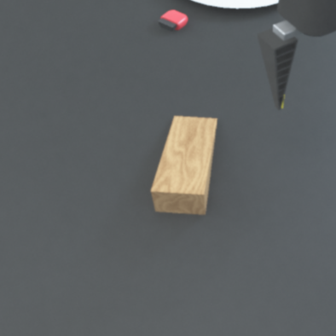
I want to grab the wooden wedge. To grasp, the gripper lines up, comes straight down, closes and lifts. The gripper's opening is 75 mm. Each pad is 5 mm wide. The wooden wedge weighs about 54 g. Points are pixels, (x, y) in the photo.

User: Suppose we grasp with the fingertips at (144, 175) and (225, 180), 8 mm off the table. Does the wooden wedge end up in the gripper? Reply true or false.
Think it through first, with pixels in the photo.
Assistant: Way in: clear.
The fingers overlap it by 16 mm from their tips.
Width at the pads: 43 mm
Once gripped, the pads press on it head-on.
Weight: about 54 g
Center of mass: (185, 168), 9 mm horizontally from the middle of where it's gripped
The pads can hold that.
Answer: true
